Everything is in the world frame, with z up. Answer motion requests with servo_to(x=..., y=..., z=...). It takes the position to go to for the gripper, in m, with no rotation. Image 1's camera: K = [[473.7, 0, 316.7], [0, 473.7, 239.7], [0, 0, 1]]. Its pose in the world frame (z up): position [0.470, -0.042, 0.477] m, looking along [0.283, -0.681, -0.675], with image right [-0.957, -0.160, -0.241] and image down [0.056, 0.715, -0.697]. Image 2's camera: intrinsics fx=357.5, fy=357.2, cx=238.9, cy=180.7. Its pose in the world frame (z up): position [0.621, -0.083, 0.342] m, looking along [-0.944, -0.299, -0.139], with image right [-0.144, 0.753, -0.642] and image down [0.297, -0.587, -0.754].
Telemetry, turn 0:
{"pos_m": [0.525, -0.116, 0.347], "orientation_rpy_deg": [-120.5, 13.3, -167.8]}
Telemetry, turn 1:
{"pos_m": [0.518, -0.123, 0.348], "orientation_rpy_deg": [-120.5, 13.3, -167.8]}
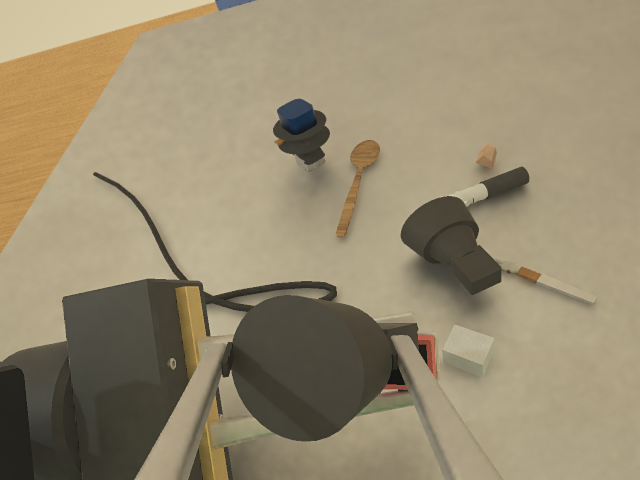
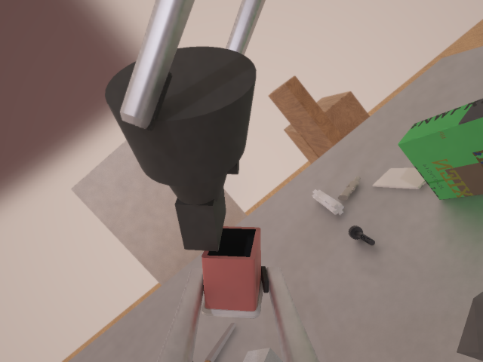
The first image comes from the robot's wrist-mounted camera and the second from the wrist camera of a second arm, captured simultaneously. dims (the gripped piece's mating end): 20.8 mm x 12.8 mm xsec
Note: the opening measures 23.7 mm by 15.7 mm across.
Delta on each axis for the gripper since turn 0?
[-0.007, -0.007, 0.001]
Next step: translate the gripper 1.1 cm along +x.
servo_to(x=0.529, y=-0.123, z=0.348)
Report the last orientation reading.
[-120.5, 13.3, -167.8]
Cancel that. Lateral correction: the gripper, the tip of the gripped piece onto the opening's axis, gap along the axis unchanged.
servo_to(x=0.518, y=-0.115, z=0.341)
